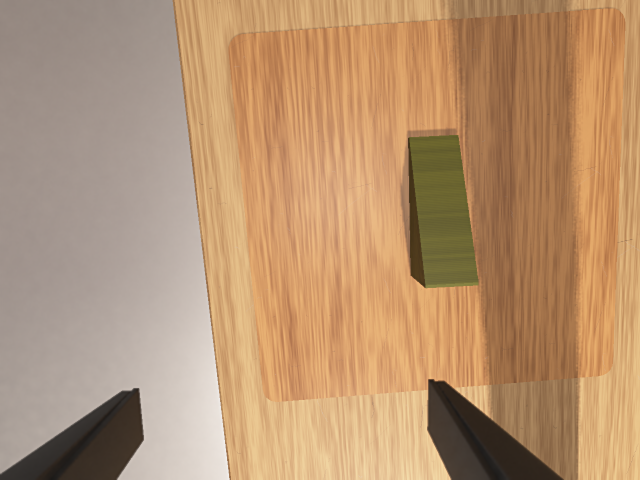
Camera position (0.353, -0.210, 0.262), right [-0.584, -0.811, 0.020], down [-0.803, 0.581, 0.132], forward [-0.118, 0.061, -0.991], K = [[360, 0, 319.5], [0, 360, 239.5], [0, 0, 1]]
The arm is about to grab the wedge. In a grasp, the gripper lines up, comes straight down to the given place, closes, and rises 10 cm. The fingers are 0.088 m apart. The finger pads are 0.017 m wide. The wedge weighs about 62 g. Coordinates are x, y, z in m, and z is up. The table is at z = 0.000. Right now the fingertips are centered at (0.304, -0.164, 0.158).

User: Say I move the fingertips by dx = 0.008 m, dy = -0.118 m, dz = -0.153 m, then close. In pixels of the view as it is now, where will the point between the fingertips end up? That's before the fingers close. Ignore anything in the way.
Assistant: (428, 179)

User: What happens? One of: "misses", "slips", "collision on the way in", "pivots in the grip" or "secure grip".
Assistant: secure grip
